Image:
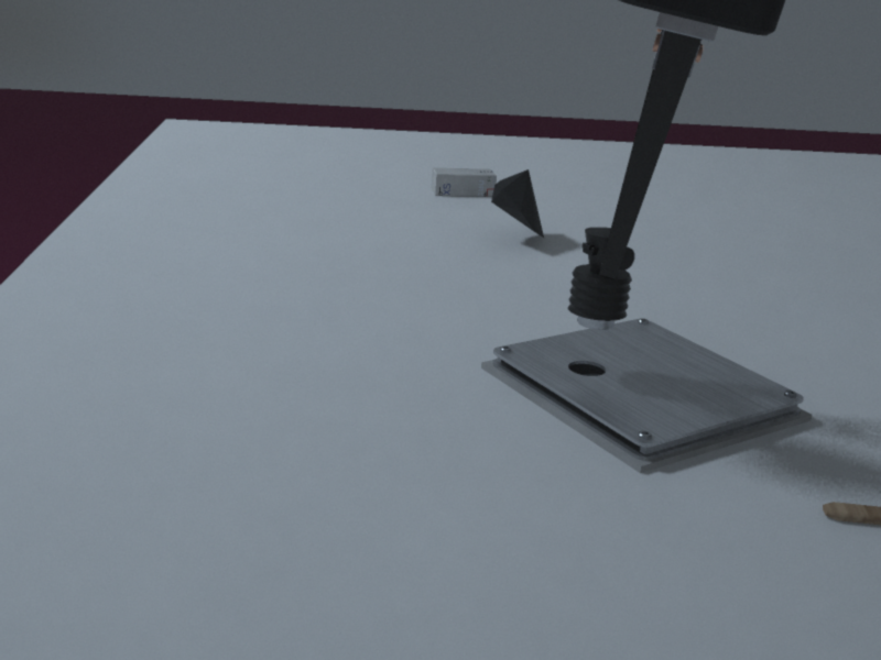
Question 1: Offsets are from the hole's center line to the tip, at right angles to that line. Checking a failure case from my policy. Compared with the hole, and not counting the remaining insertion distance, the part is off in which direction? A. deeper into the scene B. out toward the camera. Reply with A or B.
B
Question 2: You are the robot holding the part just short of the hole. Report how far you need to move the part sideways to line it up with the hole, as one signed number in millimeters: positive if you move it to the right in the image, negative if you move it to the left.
-1 mm
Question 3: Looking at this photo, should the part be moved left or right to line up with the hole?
It should be moved left.
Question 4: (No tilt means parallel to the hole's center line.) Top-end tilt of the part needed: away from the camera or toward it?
The top end needs tilting 3° toward the camera.
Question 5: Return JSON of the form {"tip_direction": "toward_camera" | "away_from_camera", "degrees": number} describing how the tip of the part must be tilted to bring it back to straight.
{"tip_direction": "away_from_camera", "degrees": 3}
